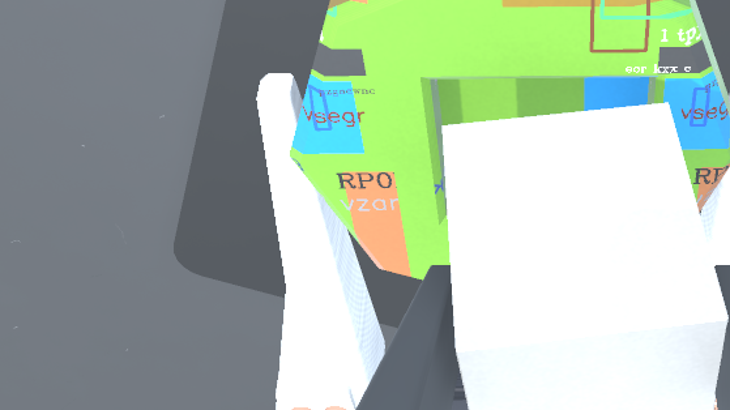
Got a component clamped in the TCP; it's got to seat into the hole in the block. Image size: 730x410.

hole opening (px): (545,155)
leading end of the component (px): (559,177)
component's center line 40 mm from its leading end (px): (594,391)
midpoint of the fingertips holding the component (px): (585,300)
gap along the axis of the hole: 11 mm
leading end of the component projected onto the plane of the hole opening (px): (558,134)
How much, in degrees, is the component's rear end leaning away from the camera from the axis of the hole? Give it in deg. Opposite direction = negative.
5
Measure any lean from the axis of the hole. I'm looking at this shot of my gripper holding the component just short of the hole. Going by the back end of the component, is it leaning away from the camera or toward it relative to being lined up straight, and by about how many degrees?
Away from the camera, 5°
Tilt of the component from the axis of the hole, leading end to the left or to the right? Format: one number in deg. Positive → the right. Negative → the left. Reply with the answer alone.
-5
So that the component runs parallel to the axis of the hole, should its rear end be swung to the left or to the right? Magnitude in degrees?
left, 5°
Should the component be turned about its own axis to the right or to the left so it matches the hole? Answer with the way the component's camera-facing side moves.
right
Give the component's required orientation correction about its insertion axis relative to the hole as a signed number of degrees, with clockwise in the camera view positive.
2°
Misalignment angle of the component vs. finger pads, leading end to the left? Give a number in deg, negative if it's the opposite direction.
8
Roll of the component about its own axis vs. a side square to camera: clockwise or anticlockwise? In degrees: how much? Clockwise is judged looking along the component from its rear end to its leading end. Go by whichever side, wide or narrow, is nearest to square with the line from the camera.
clockwise, 4°
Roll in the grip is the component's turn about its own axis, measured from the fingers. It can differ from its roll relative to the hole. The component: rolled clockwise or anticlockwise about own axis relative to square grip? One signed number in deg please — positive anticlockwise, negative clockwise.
1
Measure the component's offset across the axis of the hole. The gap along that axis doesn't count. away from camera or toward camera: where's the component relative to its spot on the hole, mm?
toward camera, 4 mm
